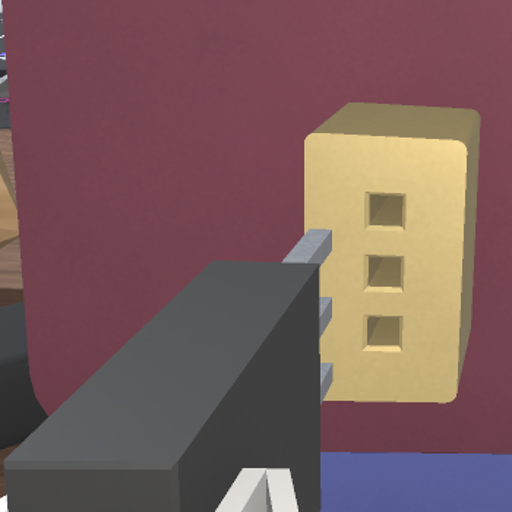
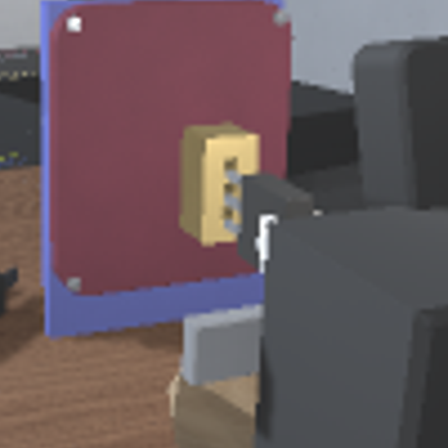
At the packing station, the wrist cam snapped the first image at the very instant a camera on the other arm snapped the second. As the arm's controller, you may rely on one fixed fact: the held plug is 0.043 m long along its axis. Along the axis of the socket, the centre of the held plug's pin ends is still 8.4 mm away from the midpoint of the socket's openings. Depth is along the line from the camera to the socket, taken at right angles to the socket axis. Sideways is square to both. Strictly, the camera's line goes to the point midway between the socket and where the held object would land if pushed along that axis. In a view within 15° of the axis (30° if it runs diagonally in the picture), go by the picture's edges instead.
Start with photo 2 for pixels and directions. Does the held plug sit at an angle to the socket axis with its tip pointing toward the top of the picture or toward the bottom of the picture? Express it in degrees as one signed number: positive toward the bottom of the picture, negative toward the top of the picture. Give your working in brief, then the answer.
Tip at (228, 199)
10 mm back along its center line: (243, 208)
If it were straight, that would be at (243, 208)
The difference has a component of 0.0 px toward the bottom of the picture
At about 3.31 px/mm, that's 0.0 / 3.31 = 0.0 mm
Its back end leans asin(0.0 / 10) = 0° that way
=> 0

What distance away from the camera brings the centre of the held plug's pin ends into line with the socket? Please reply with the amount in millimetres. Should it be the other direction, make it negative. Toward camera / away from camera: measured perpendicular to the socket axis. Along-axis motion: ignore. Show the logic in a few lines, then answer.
Photo 2: tip at (228, 199), socket at (230, 189)
Photo 1: tip at (321, 307), socket at (383, 273)
Let g be the gap along the axis, d the offset away from photo 2's camera, and s the offset downward in photo 2
s ≈ 2.9 mm
In photo 2 it looks 0.9 mm out along the axis: 0.53 g + 0.85 d - 0.01 s = 0.9
In photo 1 it looks -4.5 mm across the axis (right is positive): 0.99 d - 0.15 s = -4.5
Solving: g = 8.3 mm, d = -4.1 mm
=> 4.1

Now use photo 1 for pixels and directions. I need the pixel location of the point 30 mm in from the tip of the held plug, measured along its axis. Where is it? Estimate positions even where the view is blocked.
(200, 499)

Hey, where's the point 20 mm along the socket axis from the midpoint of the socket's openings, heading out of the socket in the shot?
(339, 362)

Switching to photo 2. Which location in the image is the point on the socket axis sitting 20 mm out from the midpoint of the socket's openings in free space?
(260, 207)

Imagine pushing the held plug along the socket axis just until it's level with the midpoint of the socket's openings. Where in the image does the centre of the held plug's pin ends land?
(216, 192)

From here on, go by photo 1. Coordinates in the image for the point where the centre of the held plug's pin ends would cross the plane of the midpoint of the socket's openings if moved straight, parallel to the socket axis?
(341, 274)
